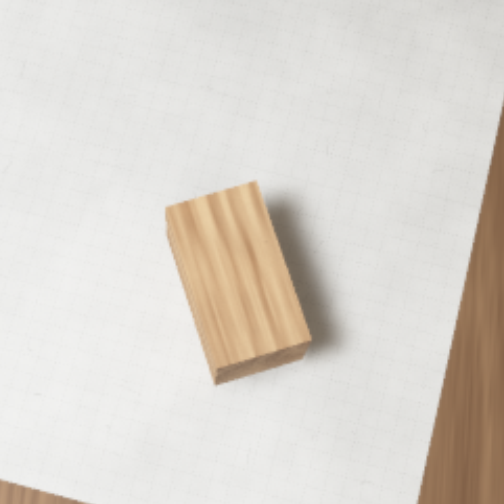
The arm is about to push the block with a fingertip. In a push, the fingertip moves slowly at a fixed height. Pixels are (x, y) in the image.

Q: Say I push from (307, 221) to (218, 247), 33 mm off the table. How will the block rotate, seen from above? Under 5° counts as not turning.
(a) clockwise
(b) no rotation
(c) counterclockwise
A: c
